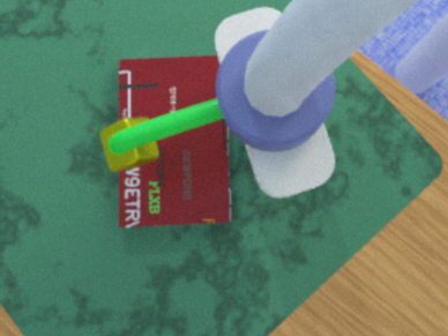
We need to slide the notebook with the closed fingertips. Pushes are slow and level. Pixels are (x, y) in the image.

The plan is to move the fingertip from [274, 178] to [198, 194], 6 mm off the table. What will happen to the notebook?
It slides, and turns clockwise by about 20° (seen from above).

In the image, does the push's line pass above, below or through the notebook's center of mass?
Below it

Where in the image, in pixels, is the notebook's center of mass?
[174, 139]

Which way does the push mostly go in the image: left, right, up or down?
left
